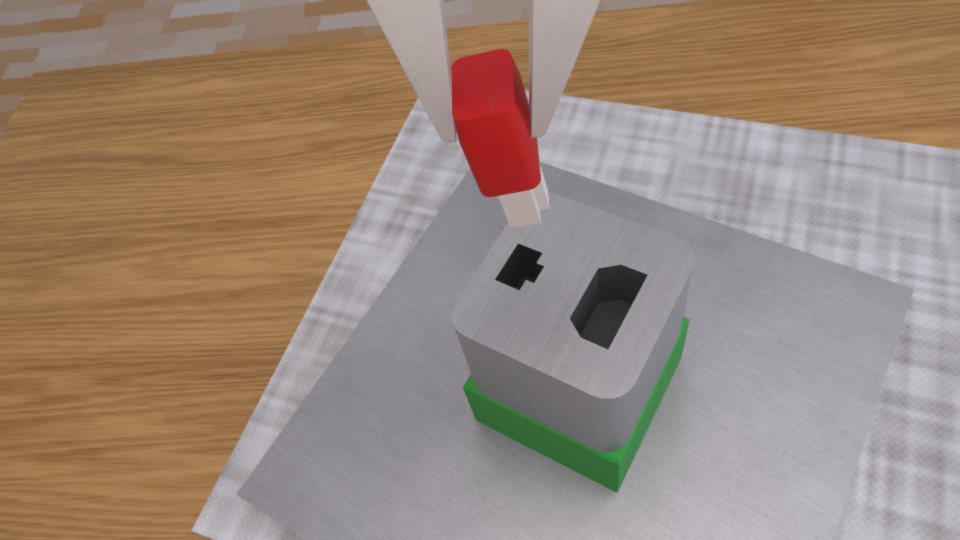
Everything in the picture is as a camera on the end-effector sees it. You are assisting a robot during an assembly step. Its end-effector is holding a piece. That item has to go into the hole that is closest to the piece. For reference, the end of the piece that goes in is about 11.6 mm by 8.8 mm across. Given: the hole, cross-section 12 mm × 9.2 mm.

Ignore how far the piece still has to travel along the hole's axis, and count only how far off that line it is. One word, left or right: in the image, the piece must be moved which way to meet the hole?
left
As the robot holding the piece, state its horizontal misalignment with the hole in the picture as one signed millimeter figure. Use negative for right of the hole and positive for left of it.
-3.5 mm
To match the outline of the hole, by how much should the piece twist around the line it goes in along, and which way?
Clockwise, 32°.
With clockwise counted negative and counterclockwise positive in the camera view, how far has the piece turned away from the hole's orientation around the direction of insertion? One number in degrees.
+32°
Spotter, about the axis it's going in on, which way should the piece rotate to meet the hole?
Clockwise
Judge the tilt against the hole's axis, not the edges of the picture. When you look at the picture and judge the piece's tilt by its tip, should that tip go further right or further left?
The tip should go further left.
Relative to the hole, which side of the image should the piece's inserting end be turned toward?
Left
